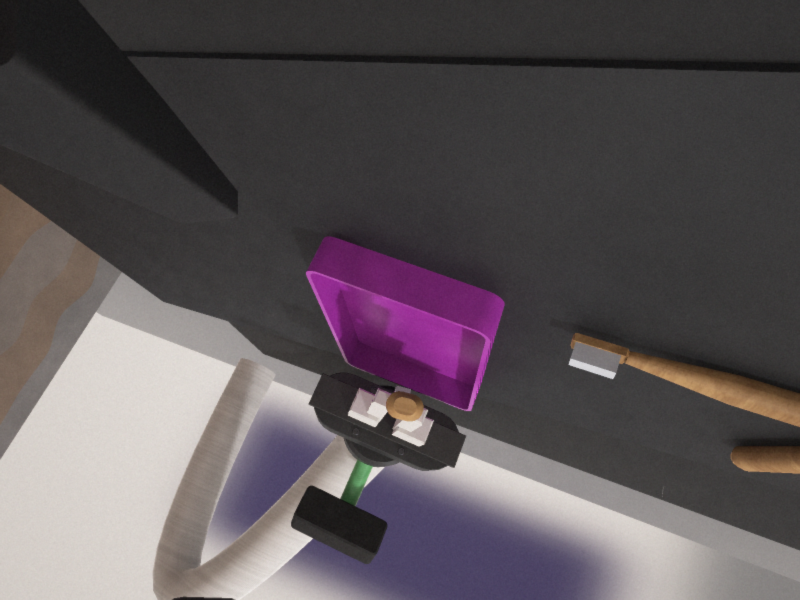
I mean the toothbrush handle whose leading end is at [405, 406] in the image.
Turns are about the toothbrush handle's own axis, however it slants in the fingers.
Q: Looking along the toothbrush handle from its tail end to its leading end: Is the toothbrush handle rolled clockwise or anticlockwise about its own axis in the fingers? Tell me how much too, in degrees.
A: Clockwise, 9°
